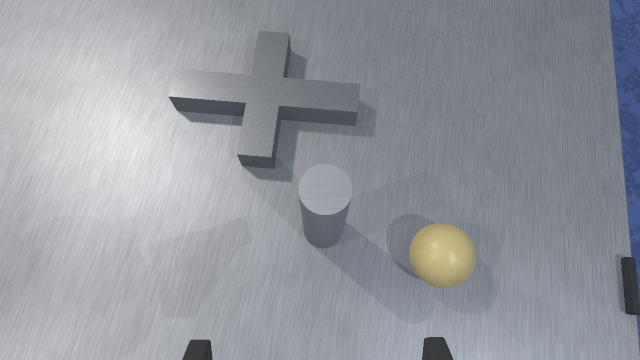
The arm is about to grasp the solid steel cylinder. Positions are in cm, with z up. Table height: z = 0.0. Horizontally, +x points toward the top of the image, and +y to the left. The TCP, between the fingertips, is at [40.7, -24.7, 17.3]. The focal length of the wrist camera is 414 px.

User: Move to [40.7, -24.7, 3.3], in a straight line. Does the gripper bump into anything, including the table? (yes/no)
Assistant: no

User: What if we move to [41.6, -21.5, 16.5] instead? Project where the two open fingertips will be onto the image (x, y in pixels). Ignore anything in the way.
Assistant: [127, 330] and [323, 328]

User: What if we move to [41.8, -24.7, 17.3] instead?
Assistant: [215, 323] and [419, 321]

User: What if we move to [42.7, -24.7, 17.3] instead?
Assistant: [218, 293] and [416, 292]

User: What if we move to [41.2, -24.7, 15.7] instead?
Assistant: [224, 341] and [410, 339]
